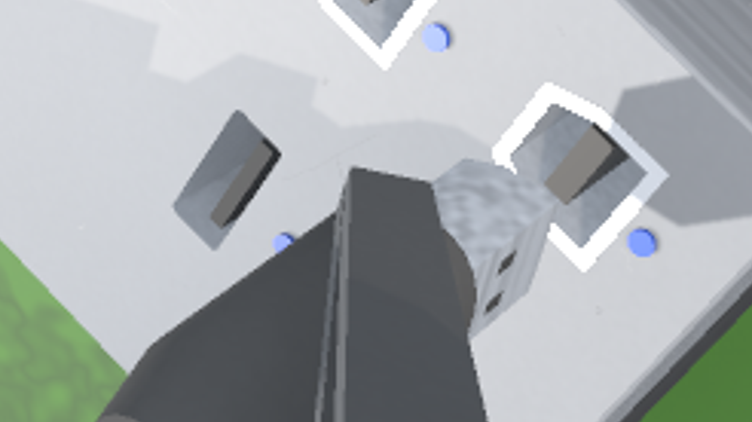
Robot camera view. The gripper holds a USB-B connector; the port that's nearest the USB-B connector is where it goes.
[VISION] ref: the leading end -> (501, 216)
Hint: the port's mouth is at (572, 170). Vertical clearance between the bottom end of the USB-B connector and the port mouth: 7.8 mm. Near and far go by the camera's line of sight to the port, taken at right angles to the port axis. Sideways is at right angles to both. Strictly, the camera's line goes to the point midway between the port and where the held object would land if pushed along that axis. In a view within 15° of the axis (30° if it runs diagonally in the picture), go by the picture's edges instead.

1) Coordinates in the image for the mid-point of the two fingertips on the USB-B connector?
(347, 312)
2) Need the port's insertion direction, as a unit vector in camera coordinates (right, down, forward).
[0.57, -0.39, 0.72]
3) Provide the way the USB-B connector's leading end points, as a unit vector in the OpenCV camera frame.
[0.57, -0.43, 0.70]
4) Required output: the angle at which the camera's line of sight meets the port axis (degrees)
39 degrees
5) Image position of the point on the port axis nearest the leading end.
(511, 215)
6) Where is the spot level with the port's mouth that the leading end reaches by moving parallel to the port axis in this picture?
(561, 172)
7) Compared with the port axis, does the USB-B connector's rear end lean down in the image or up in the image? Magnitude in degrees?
Down, 1 degree
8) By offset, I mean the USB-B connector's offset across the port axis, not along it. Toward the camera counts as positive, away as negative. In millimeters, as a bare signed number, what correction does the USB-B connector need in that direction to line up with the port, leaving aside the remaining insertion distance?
1
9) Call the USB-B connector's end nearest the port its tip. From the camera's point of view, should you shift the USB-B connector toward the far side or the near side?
The near side
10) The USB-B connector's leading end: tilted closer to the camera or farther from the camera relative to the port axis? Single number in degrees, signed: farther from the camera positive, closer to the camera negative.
-2
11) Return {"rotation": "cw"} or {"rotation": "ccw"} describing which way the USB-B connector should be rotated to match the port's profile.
{"rotation": "cw"}
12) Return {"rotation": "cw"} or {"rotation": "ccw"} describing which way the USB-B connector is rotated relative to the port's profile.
{"rotation": "ccw"}
